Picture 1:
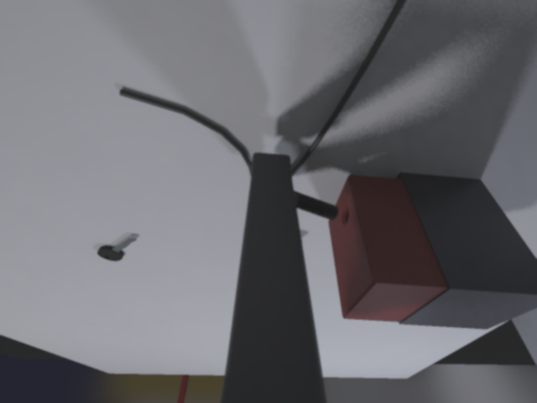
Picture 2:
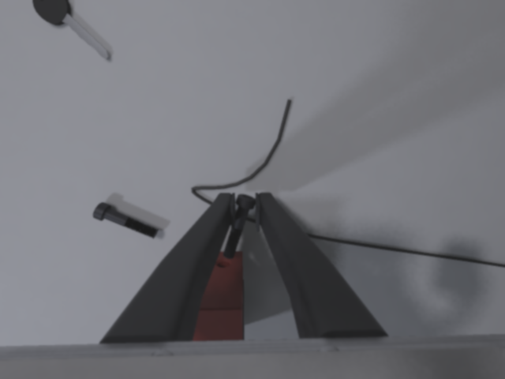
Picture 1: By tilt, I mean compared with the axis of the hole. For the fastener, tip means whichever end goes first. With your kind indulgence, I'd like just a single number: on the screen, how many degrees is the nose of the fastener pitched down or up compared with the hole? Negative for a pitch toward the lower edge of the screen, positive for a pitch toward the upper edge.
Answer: -14°

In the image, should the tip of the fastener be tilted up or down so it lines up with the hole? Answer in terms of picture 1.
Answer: up

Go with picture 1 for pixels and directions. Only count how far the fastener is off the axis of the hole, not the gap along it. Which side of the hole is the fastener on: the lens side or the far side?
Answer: the lens side

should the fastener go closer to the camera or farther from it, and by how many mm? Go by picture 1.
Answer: farther from the camera, 4 mm

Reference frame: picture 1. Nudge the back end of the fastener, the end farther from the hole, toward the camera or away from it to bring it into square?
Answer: Away from it

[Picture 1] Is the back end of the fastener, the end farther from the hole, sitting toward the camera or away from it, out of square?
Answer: Toward the camera
